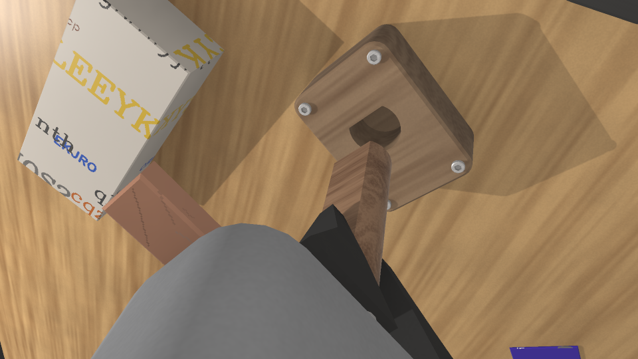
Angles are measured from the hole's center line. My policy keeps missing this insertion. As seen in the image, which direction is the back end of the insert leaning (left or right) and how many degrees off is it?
Right, 8 degrees
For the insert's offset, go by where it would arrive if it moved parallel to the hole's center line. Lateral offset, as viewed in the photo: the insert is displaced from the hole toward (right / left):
Right
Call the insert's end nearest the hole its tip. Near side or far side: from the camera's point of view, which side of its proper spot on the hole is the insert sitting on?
Far side
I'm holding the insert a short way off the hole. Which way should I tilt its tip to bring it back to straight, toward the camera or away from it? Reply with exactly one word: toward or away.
away
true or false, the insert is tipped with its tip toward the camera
true
